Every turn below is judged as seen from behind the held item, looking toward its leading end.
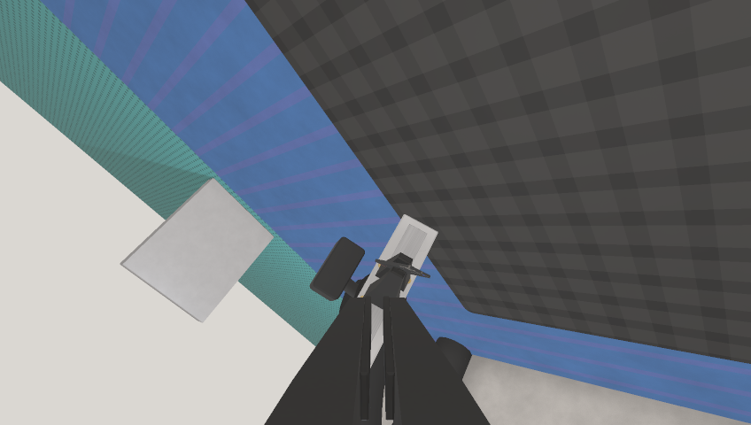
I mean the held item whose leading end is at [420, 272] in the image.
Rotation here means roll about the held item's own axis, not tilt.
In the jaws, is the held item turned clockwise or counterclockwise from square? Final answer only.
clockwise
